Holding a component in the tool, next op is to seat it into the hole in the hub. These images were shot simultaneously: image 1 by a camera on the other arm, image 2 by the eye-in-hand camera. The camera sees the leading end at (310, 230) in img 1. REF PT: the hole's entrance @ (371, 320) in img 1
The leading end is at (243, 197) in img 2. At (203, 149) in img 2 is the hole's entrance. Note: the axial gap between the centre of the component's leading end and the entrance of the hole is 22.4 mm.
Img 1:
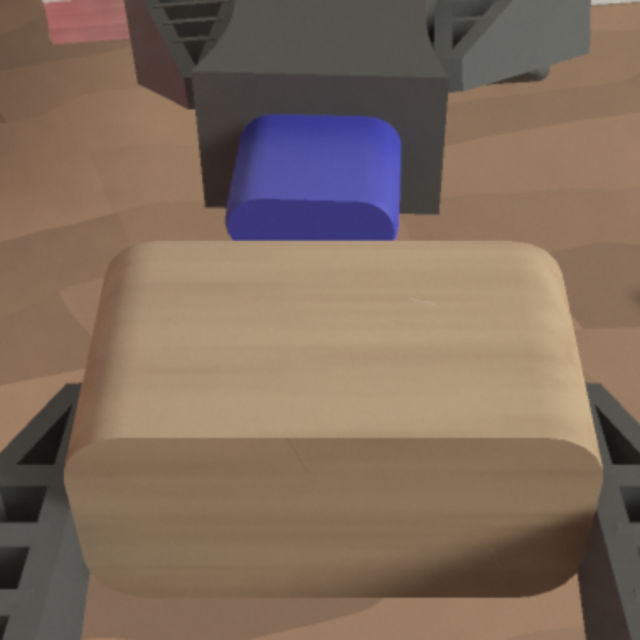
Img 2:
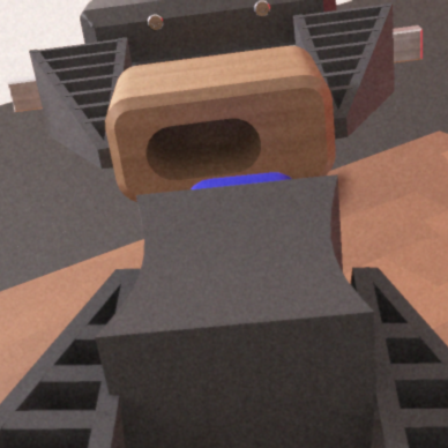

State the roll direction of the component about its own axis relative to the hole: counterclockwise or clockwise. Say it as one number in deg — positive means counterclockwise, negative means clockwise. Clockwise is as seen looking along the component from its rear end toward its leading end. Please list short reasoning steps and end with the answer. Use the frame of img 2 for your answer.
Across its leading end, its midline runs from (190, 203) to (296, 192)
Matched to the hole, that would run from (190, 203) to (296, 192)
So it's rolled about 0°
Answer: 0
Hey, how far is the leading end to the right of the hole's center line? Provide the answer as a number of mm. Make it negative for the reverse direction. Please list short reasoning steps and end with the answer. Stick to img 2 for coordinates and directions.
Leading end at (243, 197), hole at (203, 149)
Gap along the axis ≈ 22.4 mm
Pushed straight in, it lands at (238, 160)
Its miss has a component of 33.4 px right
Scale that way ≈ 4.31 px/mm
Offset = 33.4 / 4.31 = 7.7 mm
Answer: 7.7
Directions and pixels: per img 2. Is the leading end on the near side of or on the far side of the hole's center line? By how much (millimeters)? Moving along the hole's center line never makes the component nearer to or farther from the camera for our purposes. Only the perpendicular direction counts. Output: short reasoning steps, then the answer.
Img 2: leading end at (243, 197), hole at (203, 149)
Img 1: leading end at (310, 230), hole at (371, 320)
Let g be the gap along the axis, d the offset away from img 2's camera, and s the offset to the right in img 2
s ≈ 7.7 mm
In img 2 it looks 10.0 mm out along the axis: 0.33 g + 0.94 d - 0.06 s = 10.0
In img 1 it looks 12.5 mm out along the axis: 0.67 g - 0.75 d = 12.5
Solving: g = 22.3 mm, d = 3.3 mm
Answer: far side, 3.3 mm
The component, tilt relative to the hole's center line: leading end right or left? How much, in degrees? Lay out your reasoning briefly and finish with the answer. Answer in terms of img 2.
Leading end at (243, 197)
50 mm back along its center line: (243, 328)
If it were straight, that would be at (261, 322)
The difference has a component of 18.3 px left
At about 6.47 px/mm, that's 18.3 / 6.47 = 2.8 mm
Its rear end leans asin(2.8 / 50) = 3° that way, so its leading end points right
Answer: right, 3 degrees
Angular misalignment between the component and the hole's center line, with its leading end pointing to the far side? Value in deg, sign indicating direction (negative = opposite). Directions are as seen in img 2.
-1
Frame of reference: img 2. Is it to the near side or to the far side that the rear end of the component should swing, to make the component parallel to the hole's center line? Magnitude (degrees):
near side, 1 degree
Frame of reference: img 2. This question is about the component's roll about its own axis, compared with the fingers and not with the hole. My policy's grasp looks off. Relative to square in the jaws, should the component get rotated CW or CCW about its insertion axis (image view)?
CW
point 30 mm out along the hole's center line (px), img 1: (366, 175)
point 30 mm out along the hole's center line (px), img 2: (205, 200)
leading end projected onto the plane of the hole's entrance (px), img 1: (308, 342)
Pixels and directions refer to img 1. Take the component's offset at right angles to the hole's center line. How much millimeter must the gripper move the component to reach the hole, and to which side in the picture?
7.6 mm to the right
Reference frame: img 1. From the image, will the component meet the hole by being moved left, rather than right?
No
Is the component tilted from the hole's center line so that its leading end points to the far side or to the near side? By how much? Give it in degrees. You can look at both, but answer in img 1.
near side, 1 degree
